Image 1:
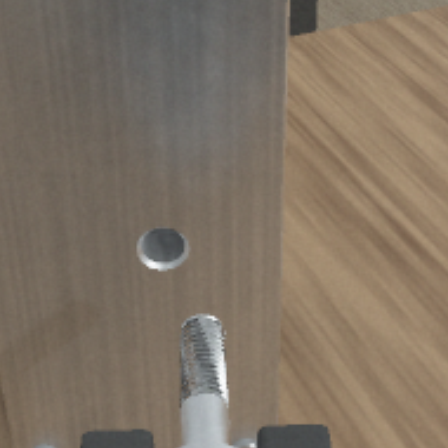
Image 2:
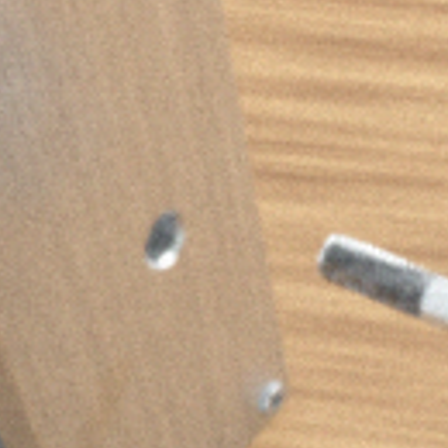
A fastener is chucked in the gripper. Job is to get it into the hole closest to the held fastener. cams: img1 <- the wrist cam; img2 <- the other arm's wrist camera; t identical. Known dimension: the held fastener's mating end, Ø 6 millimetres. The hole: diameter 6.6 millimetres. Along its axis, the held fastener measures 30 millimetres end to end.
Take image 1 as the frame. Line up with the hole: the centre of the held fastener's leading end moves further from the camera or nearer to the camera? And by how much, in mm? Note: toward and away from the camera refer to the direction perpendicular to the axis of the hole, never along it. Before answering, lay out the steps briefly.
Image 1: tip at [202, 330], hole at [163, 248]
Image 2: tip at [330, 255], hole at [165, 239]
Let g be the gap along the axis, d the offset away from image 1's camera, and s the offset to the right in image 1
s ≈ 5.5 mm
In image 1 it looks 10.7 mm out along the axis: 0.61 g + 0.8 d - 0.02 s = 10.7
In image 2 it looks 18.7 mm out along the axis: 0.84 g + 0.43 d + 0.33 s = 18.7
Solving: g = 21.6 mm, d = -3.0 mm
Answer: further, 3.0 mm
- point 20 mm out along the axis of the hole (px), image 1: [161, 338]
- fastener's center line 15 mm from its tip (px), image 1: [204, 413]
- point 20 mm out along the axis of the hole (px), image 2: [295, 296]
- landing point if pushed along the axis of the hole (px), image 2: [189, 195]
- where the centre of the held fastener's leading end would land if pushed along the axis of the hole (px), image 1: [199, 233]
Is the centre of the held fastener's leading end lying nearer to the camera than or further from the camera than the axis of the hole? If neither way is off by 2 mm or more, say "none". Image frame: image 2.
none
